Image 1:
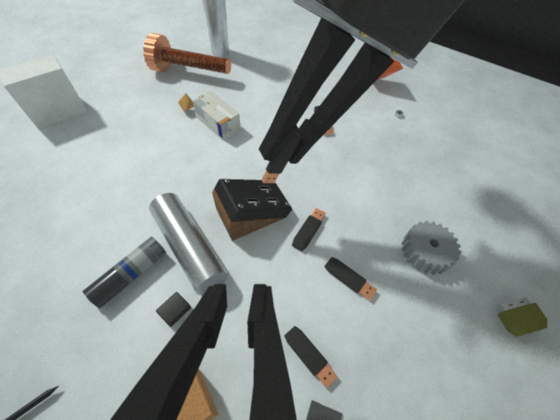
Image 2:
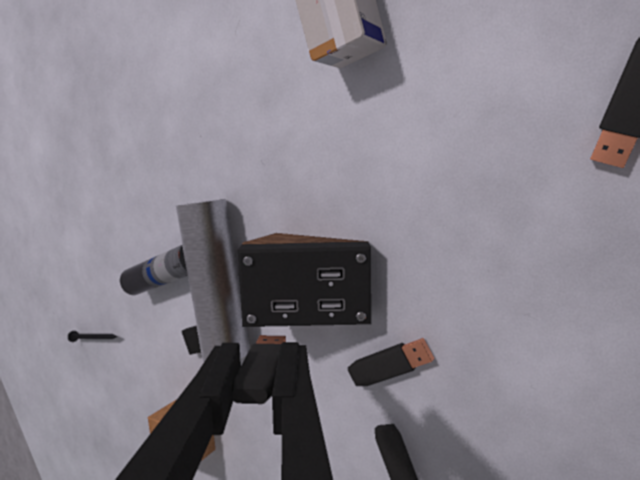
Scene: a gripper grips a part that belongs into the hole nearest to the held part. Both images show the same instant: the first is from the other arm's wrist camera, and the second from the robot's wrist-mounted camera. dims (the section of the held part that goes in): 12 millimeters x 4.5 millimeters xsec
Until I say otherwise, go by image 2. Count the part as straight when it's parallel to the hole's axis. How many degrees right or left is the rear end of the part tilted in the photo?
4° left.

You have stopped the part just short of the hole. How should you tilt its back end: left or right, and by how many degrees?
Right, 4°

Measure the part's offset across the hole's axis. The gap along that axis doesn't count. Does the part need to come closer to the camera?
Yes.

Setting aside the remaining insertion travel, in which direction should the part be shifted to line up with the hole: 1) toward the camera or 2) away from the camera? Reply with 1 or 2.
1

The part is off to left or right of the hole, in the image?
Left

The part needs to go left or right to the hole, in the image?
Right

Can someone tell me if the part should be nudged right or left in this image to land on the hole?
It should be nudged right.
